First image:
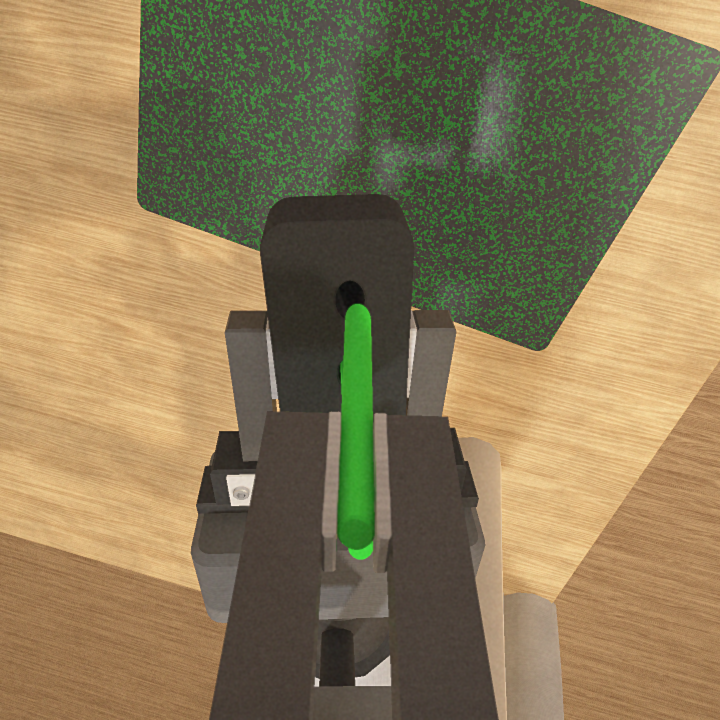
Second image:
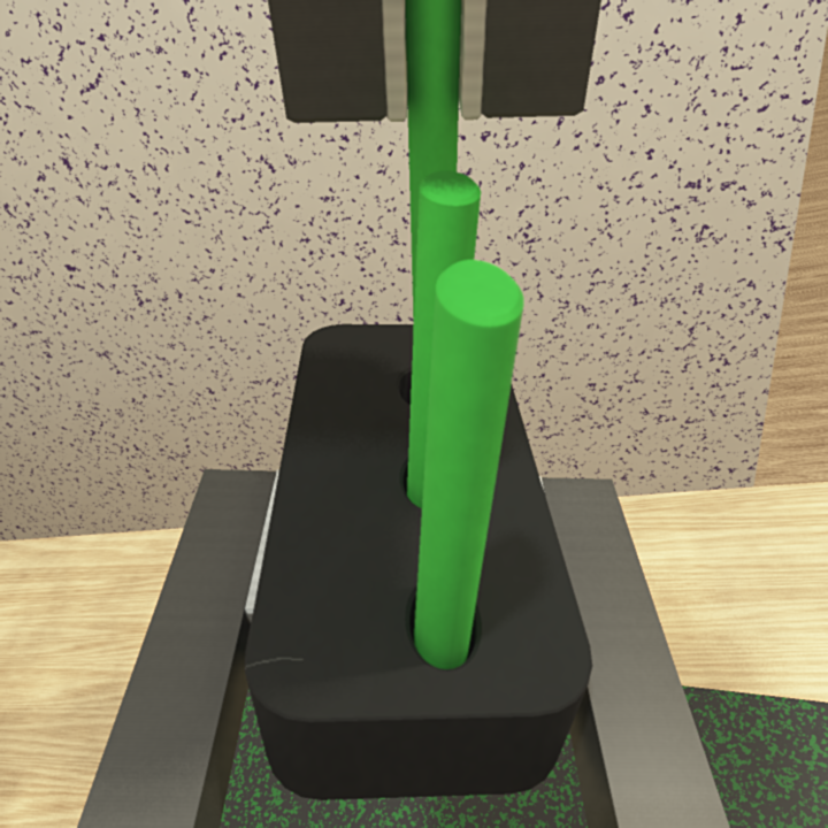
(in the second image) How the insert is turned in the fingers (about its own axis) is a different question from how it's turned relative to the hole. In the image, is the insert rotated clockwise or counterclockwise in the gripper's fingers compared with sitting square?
counterclockwise
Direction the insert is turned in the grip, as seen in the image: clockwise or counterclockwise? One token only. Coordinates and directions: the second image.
counterclockwise
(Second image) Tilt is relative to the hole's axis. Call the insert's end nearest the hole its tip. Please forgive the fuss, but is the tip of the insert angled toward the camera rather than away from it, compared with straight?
No
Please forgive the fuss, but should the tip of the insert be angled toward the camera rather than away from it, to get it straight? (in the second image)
Yes
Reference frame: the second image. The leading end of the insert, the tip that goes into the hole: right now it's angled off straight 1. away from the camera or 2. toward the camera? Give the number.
1
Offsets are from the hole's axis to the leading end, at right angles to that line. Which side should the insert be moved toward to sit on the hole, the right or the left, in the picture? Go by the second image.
left
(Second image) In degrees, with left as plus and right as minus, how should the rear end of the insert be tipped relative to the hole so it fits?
-3°
